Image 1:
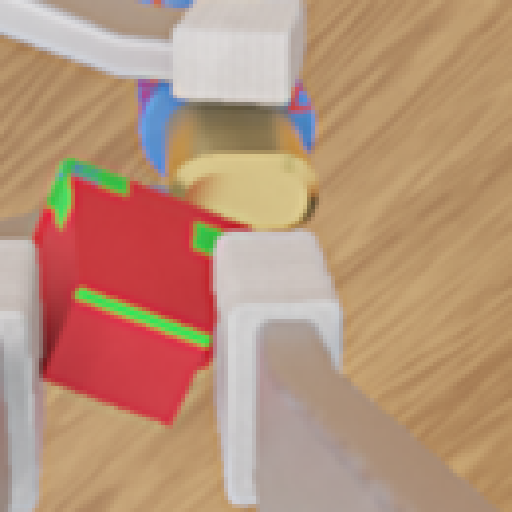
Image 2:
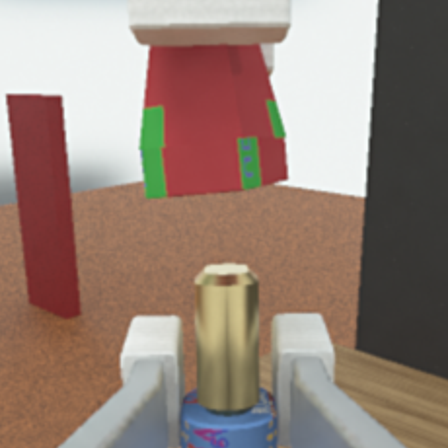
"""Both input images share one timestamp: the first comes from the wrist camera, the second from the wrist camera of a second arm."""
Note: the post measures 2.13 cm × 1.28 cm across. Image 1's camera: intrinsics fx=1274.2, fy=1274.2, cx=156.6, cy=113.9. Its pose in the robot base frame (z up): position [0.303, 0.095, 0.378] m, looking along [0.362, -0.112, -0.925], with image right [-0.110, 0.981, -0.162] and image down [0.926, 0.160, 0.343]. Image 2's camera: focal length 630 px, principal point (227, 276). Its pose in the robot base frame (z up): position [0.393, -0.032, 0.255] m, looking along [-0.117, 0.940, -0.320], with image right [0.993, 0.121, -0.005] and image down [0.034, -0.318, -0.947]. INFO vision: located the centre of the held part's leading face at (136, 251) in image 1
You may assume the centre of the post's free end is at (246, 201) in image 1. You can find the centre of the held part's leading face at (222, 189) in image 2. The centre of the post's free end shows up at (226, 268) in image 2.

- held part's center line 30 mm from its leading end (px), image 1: (126, 353)
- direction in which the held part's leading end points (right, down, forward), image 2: [0.10, 0.98, 0.18]
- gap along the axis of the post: 16.1 mm

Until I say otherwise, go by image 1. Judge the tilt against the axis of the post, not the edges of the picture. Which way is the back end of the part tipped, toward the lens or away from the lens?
Toward the lens

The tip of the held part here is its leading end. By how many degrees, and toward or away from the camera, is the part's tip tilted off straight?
5 degrees, away from the camera.

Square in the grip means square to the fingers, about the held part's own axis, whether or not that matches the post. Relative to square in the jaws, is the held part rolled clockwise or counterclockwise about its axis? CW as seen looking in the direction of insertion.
clockwise
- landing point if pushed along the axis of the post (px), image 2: (224, 279)
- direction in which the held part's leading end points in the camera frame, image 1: [0.02, -0.25, 0.97]

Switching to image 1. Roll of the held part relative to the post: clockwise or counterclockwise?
clockwise

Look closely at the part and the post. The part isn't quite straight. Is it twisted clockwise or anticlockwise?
clockwise
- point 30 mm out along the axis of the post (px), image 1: (271, 302)

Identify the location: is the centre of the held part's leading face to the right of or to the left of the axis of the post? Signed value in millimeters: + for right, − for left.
-15.4

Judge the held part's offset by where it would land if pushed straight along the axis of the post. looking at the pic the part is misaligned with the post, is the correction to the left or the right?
to the right
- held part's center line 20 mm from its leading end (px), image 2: (210, 72)
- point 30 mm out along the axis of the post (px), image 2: (223, 119)
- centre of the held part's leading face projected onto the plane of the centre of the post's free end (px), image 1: (134, 201)

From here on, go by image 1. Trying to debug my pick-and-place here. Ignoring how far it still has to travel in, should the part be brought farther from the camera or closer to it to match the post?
Farther

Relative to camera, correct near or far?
Far

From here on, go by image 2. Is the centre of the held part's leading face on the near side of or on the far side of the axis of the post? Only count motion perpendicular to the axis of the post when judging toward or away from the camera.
near side

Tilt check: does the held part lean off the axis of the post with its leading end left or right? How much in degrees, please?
right, 5 degrees
